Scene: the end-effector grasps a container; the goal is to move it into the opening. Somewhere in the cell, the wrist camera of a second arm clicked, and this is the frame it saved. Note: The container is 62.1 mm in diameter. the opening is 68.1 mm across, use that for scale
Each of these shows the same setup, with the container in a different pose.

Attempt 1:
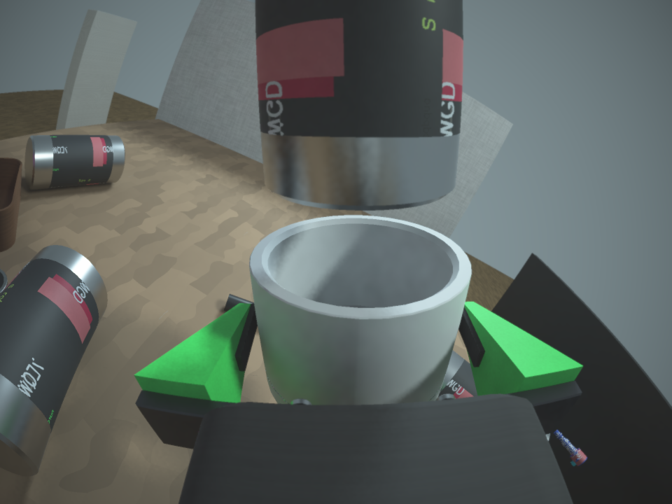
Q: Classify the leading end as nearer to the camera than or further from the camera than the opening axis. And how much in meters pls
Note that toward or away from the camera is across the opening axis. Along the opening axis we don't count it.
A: 0.002 m nearer

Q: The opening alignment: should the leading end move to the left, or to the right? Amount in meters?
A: 0.001 m right
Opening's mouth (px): (360, 251)
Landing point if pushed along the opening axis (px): (357, 253)
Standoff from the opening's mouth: 0.027 m

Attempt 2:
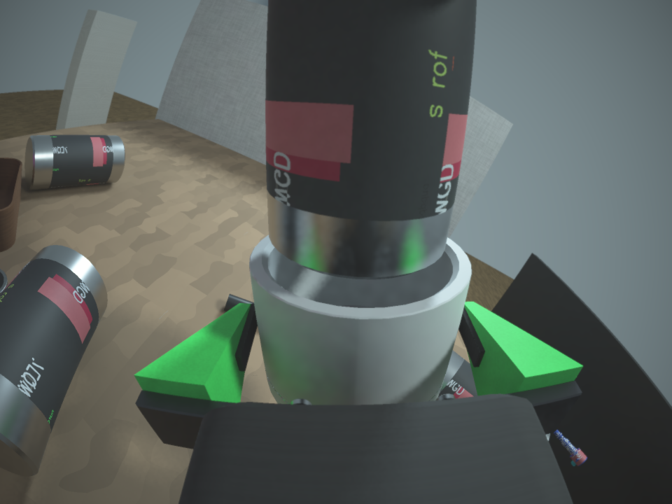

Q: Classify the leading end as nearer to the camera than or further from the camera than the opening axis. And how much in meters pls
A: 0.001 m nearer

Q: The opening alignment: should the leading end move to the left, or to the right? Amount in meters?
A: 0.002 m right
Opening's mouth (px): (360, 251)
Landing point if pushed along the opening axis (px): (356, 252)
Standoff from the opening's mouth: 0.007 m

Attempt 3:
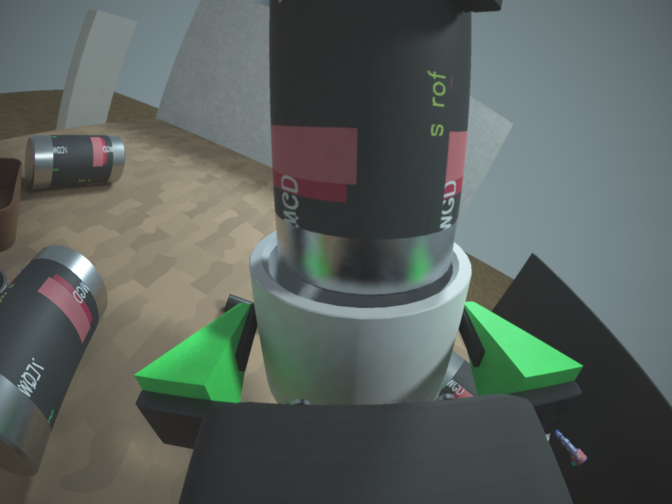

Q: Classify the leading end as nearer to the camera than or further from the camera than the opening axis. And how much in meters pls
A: 0.001 m nearer

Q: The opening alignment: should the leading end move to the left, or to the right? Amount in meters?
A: 0.001 m left
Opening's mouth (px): (360, 251)
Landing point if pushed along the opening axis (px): (364, 252)
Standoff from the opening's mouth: 0.000 m
